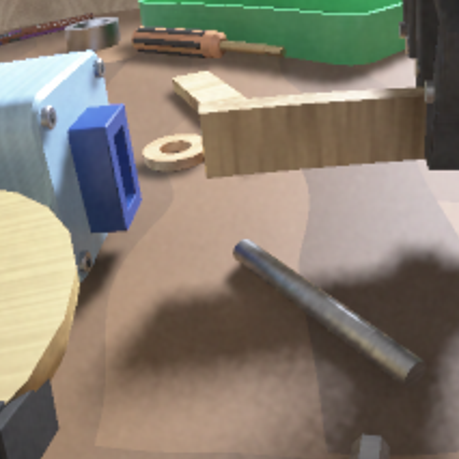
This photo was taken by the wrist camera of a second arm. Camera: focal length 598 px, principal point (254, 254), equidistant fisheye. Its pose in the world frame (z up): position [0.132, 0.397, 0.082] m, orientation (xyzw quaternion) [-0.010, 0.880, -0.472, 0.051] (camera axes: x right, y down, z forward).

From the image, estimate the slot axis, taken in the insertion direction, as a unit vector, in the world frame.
[1.00, 0.00, 0.00]
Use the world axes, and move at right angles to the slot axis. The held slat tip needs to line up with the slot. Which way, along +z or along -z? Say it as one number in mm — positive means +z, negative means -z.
-5.4
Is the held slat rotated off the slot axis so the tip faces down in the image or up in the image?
Down
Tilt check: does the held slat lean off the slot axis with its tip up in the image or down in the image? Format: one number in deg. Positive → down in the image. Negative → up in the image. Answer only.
3
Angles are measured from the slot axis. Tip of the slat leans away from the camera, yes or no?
No
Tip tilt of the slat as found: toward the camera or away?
As found, the tip is tilted 8° toward the camera.
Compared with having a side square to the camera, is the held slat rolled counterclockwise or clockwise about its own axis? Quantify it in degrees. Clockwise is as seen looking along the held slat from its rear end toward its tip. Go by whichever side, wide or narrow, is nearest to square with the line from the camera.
Counterclockwise, 25°
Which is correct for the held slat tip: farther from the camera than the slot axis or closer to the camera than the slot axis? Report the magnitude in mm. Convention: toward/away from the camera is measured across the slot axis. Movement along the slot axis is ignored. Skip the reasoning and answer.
Closer, 1.9 mm
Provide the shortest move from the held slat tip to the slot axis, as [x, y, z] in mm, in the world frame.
[0.0, 0.3, -5.4]
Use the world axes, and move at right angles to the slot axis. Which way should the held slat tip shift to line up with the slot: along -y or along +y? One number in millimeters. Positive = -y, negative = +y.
-0.3
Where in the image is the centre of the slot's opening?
(125, 167)
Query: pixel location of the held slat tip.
(202, 141)
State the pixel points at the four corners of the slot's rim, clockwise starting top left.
(122, 124), (136, 193), (128, 209), (113, 137)
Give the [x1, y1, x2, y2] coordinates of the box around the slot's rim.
[113, 124, 136, 209]
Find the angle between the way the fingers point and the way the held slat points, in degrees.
91°
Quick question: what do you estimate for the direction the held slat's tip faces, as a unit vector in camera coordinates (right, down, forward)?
[-0.99, 0.10, -0.03]
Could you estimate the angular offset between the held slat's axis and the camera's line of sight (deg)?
88°
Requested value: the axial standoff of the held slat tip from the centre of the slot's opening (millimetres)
20.2 mm
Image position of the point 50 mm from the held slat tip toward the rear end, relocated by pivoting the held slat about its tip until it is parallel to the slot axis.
(411, 133)
